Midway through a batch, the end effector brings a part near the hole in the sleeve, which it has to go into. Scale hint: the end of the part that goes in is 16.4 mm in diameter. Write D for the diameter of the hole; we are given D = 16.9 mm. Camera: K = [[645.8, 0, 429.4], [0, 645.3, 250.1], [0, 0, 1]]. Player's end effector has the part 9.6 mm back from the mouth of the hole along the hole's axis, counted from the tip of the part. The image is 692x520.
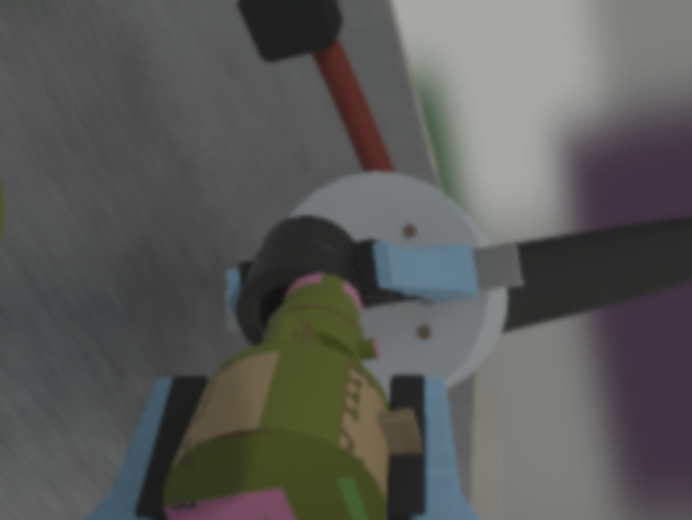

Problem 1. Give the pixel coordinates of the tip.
(323, 304)
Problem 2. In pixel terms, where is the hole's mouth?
(293, 317)
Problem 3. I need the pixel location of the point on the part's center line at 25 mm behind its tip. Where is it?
(305, 380)
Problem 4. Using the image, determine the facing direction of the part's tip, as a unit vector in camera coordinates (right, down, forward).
[-0.02, -0.48, 0.88]
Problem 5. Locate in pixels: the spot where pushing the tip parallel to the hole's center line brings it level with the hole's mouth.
(328, 281)
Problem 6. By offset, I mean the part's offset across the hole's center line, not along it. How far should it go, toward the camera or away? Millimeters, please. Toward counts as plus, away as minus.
-12.0 mm
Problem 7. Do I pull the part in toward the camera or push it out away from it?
Push it out away from the camera, 12.0 mm.
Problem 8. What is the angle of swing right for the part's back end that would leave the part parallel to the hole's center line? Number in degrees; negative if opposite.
0
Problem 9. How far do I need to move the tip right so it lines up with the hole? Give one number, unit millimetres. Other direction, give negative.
-5.7
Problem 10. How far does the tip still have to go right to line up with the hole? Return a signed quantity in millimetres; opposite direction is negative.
-5.7
